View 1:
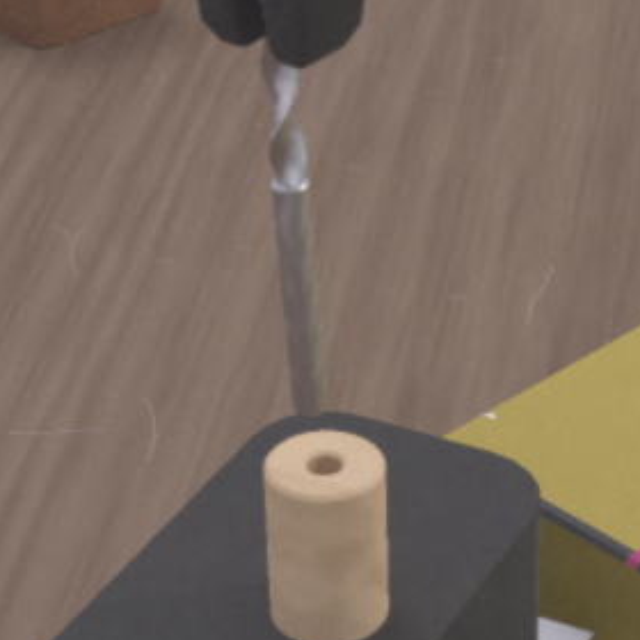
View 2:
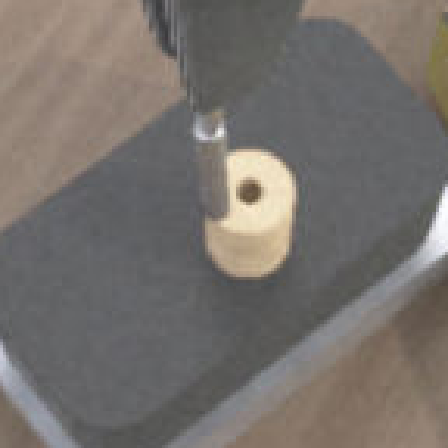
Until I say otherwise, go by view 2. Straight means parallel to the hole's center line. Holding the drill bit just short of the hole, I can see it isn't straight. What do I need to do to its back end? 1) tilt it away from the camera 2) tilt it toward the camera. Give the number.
2
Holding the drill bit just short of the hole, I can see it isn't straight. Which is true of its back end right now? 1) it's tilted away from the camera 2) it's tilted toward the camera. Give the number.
1
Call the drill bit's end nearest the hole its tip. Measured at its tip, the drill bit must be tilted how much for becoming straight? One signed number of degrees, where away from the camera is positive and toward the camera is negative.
+2°
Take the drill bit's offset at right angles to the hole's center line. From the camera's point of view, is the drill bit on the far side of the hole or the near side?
The near side
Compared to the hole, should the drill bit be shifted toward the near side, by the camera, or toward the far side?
Toward the far side, 6.6 mm.
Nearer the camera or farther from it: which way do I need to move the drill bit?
Farther from it.
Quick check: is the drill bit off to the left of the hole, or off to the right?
It's off to the left.
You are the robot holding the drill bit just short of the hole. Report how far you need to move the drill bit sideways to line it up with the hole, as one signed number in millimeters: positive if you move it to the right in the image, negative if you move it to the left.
+3.7 mm
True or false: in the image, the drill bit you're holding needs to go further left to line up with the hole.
False
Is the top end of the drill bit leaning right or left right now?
Left
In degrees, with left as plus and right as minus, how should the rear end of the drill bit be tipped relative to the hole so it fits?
-2°
